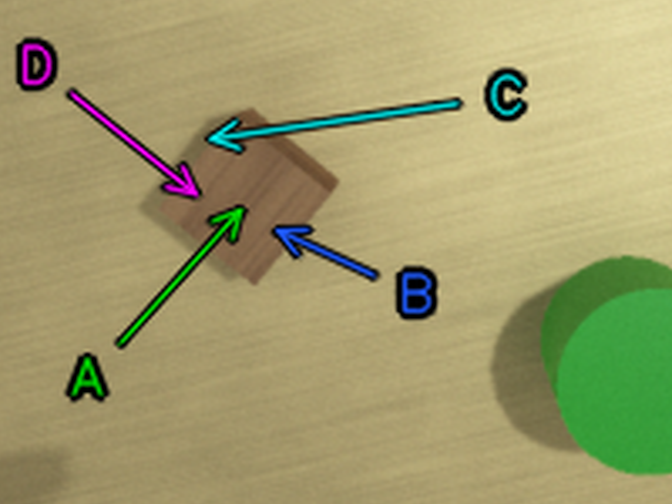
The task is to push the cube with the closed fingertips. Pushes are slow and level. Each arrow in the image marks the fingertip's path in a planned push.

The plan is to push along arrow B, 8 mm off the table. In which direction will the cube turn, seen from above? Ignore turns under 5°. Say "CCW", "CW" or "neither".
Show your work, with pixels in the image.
The push goes from [373, 275] to [278, 230].
In the image, it goes mostly left.
The center of mass is at [253, 194]. Projected to the push's height, it's at [257, 190].
The push's line passes below the center of mass.
Pushing left, below the center of mass, turns it clockwise.
Answer: CW
